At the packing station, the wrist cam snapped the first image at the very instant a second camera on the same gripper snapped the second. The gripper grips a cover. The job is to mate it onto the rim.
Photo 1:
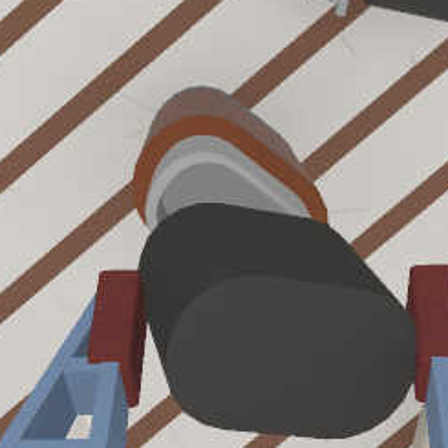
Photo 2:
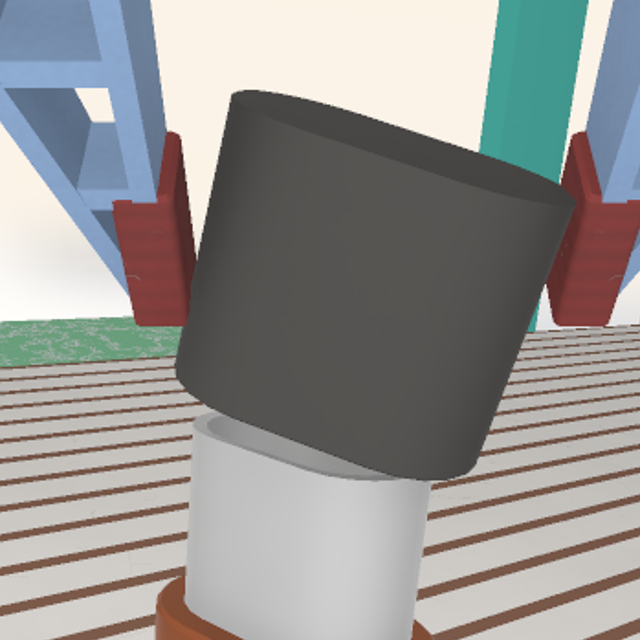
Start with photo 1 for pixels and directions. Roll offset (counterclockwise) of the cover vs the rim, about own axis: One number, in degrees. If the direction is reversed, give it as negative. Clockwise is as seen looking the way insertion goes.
25.1
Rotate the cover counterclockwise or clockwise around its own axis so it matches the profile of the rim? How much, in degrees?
25.1 degrees clockwise
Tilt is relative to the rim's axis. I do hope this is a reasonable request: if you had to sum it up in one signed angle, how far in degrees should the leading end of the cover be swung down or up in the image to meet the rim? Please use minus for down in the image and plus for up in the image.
-8.6°
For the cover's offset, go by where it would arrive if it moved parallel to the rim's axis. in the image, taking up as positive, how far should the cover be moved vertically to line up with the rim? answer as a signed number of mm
+5.5 mm
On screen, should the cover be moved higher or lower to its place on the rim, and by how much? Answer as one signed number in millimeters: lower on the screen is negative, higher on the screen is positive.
+5.5 mm
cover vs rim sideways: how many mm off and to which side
1.6 mm, right
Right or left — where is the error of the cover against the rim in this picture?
Right
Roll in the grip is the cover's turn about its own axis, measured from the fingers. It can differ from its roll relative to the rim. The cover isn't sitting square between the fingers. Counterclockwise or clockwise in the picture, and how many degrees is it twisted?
Clockwise, 16.1°
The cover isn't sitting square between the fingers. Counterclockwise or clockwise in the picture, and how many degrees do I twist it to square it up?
Counterclockwise, 16.1°
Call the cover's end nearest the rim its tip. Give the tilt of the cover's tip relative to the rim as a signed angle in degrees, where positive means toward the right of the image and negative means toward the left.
-10.2°
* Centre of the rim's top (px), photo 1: (236, 234)
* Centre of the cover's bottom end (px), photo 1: (248, 276)
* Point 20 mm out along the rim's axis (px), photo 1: (241, 264)
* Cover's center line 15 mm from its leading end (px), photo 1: (271, 317)
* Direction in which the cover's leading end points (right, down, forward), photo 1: [-0.27, -0.36, 0.89]
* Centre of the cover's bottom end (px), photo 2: (327, 408)
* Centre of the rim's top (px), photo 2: (310, 440)
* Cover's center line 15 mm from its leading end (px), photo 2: (365, 278)
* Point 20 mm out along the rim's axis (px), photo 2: (325, 265)
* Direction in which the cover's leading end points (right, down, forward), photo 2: [-0.26, 0.85, 0.47]
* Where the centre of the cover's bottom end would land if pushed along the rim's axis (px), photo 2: (323, 455)
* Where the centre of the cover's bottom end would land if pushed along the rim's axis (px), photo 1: (246, 268)
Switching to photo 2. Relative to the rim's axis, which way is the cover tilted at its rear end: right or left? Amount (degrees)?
10.2 degrees right
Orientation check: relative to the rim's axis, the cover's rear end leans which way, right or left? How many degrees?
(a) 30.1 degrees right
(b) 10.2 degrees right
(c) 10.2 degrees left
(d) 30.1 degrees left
b
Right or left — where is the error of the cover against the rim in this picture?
Right
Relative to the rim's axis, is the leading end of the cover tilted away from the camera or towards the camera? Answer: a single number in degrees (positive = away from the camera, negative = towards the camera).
8.7
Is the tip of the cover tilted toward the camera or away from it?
away
